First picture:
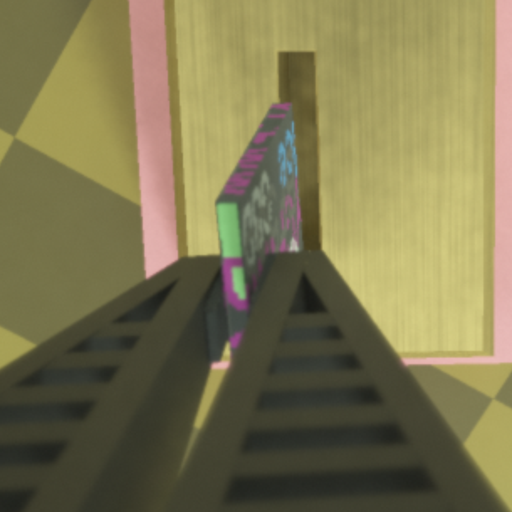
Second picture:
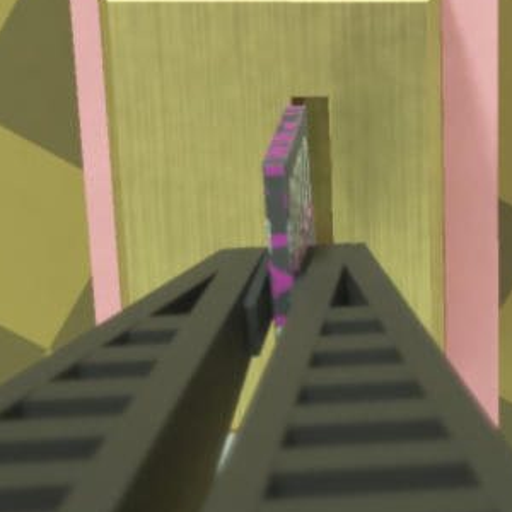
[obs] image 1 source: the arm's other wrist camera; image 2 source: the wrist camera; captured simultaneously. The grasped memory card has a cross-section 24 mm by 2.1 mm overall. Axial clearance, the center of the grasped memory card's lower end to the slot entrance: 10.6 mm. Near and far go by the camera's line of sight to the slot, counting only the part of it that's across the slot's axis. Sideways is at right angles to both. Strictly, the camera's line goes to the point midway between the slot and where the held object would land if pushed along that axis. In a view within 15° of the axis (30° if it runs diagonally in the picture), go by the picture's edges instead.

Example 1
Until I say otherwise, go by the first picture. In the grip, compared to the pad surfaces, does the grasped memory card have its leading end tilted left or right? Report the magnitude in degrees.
Right, 3 degrees

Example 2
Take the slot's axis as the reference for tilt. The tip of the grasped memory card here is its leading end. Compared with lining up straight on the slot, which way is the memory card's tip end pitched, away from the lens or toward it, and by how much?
Toward the lens, 4°

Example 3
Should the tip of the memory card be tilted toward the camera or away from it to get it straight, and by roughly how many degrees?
Away from the camera, 4°

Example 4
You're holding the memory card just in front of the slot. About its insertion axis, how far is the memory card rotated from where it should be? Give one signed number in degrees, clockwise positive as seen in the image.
-2°

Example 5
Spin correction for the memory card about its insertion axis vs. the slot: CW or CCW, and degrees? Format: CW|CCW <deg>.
CW 2

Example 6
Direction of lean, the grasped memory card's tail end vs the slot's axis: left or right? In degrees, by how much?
Left, 2 degrees

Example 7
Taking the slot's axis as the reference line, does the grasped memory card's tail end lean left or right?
Left

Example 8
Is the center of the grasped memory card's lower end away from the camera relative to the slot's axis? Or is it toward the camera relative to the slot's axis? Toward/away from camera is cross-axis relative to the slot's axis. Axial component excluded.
Away
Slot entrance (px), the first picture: (299, 161)
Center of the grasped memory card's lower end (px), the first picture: (290, 207)
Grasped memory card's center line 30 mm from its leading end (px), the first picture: (242, 318)
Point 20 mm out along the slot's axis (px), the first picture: (282, 209)
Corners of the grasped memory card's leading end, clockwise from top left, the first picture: (272, 103), (292, 102), (308, 306), (289, 306)
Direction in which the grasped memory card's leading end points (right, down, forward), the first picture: [-0.03, -0.33, 0.95]
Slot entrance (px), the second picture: (313, 207)
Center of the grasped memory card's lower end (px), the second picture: (303, 213)
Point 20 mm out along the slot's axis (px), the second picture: (293, 262)
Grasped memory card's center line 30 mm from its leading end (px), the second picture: (285, 290)
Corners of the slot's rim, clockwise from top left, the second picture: (290, 98), (328, 97), (335, 312), (299, 313)
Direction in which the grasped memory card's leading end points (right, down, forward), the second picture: [-0.15, -0.20, 0.97]
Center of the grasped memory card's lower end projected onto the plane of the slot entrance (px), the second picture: (313, 187)
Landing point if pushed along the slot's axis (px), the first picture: (299, 181)

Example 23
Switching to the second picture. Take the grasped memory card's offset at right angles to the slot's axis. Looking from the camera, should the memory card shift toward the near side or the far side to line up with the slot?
Far side
